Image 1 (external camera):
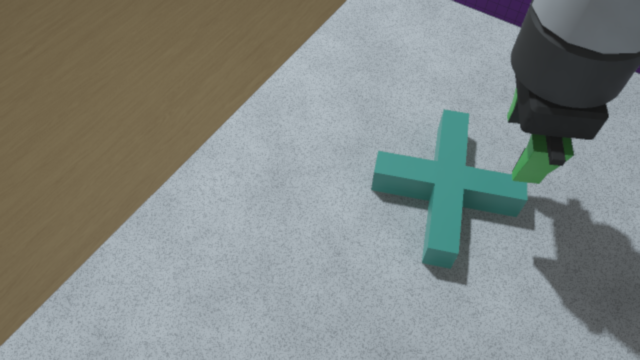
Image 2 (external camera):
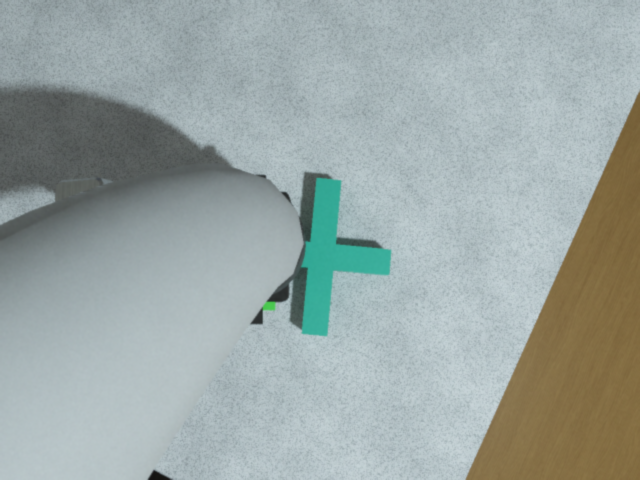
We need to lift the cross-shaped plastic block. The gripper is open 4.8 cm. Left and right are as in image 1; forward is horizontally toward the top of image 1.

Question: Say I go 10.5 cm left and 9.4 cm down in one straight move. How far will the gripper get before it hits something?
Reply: About 6.6 cm
